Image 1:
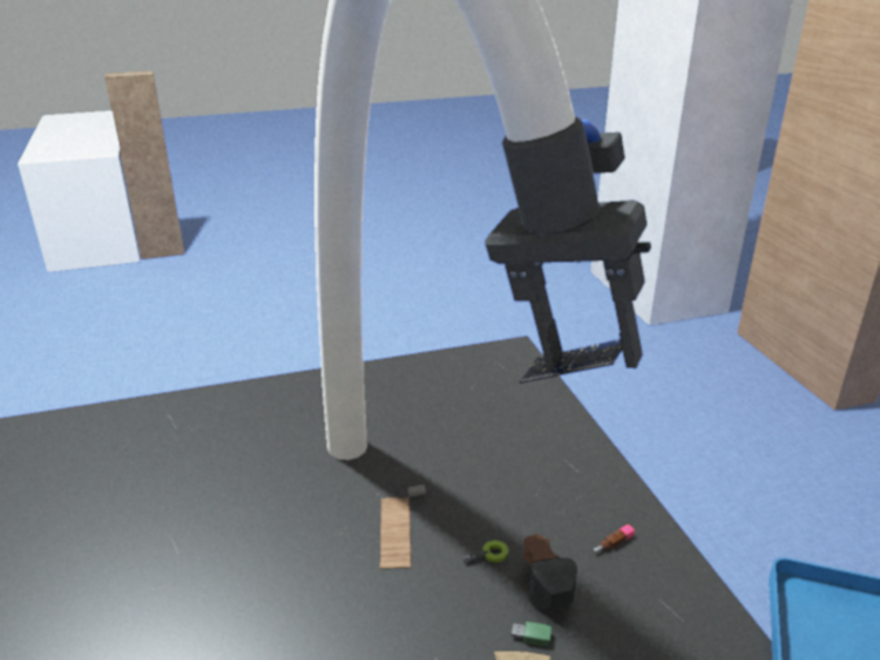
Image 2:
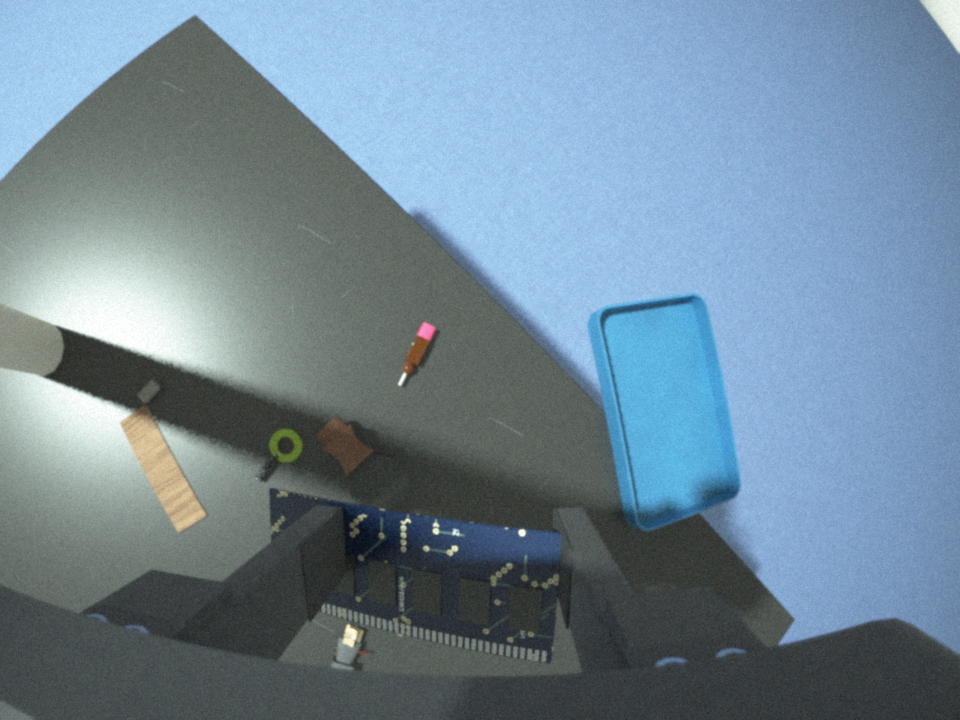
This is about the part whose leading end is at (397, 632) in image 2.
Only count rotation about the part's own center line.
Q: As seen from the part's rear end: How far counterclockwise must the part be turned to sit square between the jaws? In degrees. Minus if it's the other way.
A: +17

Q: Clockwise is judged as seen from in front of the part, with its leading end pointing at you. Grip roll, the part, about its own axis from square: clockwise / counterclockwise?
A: Counterclockwise

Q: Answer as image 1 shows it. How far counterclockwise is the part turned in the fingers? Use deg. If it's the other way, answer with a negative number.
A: +17

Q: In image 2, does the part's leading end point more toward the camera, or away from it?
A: Away

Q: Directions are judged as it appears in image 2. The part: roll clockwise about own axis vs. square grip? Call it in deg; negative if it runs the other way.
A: +17
